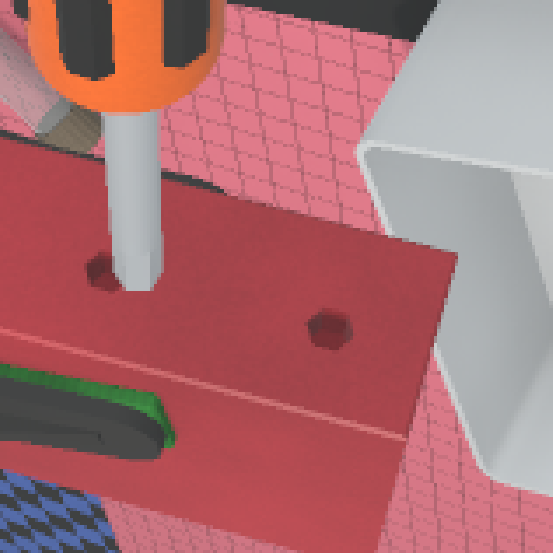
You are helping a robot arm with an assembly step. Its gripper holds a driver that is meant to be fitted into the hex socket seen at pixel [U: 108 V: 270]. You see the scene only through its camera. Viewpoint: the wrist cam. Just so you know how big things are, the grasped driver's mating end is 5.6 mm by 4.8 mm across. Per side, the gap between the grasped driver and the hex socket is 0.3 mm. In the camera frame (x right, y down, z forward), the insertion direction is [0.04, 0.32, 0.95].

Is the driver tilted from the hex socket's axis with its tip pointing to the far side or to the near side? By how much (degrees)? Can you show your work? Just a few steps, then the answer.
Tip at (138,272)
50 mm back along its center line: (126,37)
If it were straight, that would be at (126,37)
The difference has a component of 0.0 px to the far side
At about 9.41 px/mm, that's 0.0 / 9.41 = 0.0 mm
Its tail end leans asin(0.0 / 50) = 0° that way
So: 0 degrees
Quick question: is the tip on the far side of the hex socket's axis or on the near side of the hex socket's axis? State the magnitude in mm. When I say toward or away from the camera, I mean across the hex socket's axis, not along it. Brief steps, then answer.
Tip at (138,272), hex socket at (108,270)
Gap along the axis ≈ 20.9 mm
Pushed straight in, it lands at (142,345)
Its miss has a component of 77.1 px to the near side
Scale that way ≈ 7.29 px/mm
Offset = 77.1 / 7.29 = 10.6 mm
So: near side, 10.6 mm
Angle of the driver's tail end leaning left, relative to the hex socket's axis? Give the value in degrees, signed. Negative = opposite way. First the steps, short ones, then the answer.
Tip at (138,272)
50 mm back along its center line: (126,37)
If it were straight, that would be at (126,37)
The difference has a component of 0.0 px left
At about 10.81 px/mm, that's 0.0 / 10.81 = 0.0 mm
Its tail end leans asin(0.0 / 50) = 0° that way
So: 0
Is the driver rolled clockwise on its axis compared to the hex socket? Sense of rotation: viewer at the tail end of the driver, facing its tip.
no
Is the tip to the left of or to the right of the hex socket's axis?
right
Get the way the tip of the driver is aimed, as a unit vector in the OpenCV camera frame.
[0.04, 0.32, 0.95]
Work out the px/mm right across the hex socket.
7.9
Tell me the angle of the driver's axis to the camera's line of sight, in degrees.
26 degrees
